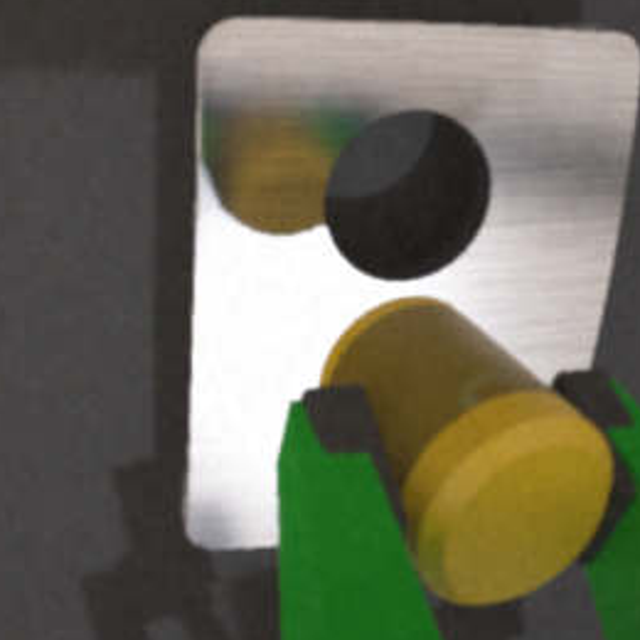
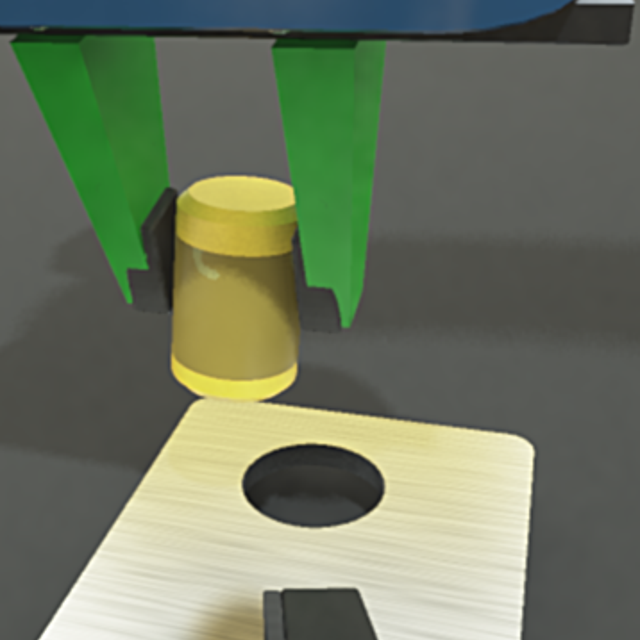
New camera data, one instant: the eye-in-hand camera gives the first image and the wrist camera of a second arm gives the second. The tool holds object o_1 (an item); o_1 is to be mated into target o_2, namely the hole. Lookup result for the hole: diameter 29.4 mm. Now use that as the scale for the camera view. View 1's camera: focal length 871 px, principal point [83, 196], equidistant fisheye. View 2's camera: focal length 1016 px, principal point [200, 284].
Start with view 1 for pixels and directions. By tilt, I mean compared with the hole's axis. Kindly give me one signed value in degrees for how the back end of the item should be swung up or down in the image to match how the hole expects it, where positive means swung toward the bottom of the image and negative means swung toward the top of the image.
+3°

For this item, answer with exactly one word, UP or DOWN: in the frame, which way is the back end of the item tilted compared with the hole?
UP

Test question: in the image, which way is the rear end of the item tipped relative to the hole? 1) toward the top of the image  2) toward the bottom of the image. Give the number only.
1

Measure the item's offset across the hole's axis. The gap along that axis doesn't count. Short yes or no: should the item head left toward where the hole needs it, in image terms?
No

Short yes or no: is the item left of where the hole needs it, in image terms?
Yes

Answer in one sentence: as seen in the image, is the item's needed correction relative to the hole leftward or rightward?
Its needed correction is rightward.

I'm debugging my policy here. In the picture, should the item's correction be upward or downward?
Upward

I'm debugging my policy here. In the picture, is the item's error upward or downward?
Downward

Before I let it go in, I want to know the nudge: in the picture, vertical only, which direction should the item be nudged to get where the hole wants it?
Up

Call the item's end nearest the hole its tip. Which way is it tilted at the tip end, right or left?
left

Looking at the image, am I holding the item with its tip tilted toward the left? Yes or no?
Yes
